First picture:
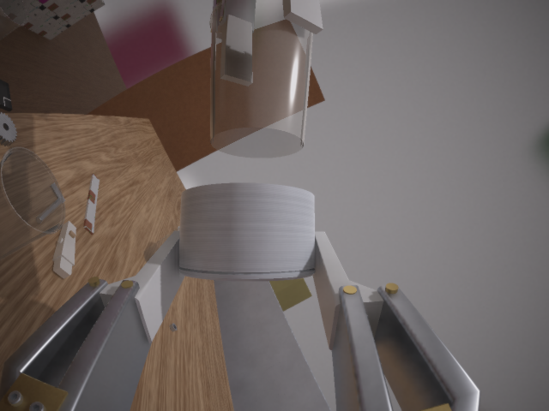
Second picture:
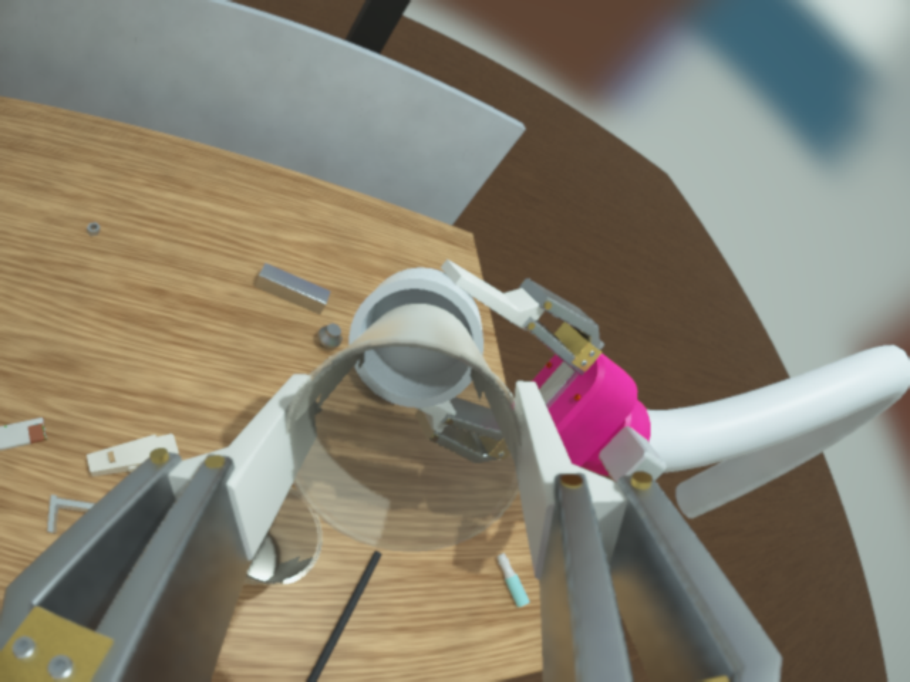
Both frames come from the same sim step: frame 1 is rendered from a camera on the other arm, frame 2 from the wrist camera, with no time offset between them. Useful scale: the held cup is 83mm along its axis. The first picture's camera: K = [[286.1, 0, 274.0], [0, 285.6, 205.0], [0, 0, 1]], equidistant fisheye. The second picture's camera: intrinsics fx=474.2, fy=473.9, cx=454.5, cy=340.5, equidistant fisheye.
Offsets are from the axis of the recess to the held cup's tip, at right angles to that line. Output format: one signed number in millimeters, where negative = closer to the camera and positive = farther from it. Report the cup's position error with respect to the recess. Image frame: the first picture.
-1.8

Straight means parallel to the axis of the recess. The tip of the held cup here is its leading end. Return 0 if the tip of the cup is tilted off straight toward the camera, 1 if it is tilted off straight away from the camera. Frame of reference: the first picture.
1

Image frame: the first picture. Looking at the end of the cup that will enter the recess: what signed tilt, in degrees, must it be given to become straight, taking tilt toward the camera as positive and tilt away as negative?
2°

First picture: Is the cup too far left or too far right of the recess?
right

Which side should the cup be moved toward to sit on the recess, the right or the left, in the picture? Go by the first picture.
left

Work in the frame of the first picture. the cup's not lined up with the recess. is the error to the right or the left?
to the right
